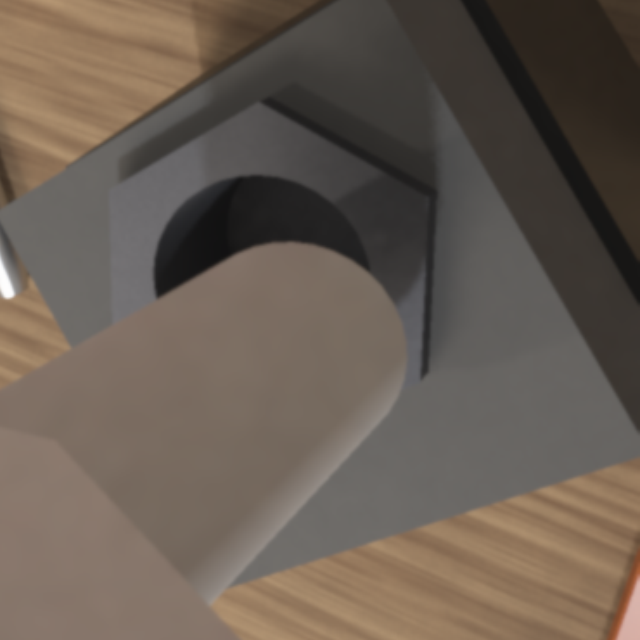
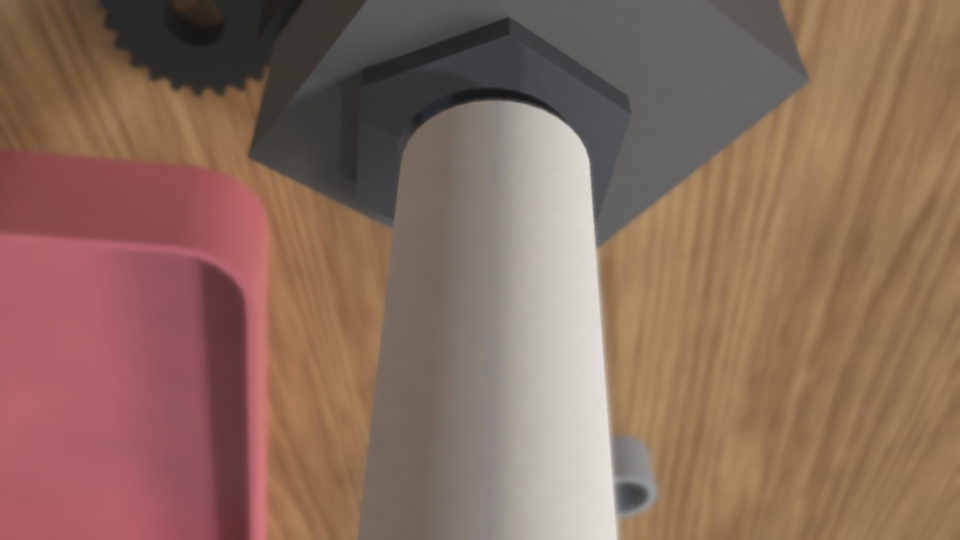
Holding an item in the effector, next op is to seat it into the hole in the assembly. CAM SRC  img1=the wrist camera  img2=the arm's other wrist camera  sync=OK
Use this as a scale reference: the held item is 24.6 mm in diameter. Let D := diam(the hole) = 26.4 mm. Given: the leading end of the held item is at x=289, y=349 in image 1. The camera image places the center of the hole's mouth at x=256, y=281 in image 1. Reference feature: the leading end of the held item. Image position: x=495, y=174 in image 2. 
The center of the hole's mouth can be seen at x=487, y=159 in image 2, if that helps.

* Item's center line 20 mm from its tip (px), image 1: x=227, y=398
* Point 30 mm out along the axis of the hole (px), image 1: x=162, y=351
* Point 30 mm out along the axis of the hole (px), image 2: x=489, y=321
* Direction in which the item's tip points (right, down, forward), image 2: [0.03, -0.76, 0.64]
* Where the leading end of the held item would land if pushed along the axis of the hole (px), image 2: x=493, y=112
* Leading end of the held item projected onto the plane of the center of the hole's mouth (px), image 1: x=323, y=319
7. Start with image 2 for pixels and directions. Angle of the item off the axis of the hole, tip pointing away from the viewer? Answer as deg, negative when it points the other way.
-1
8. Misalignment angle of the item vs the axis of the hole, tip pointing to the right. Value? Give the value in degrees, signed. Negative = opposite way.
2
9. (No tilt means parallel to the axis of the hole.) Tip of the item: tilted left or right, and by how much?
Right by 2°
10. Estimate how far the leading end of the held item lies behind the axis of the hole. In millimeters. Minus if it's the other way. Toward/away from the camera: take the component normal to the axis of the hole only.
-8.9
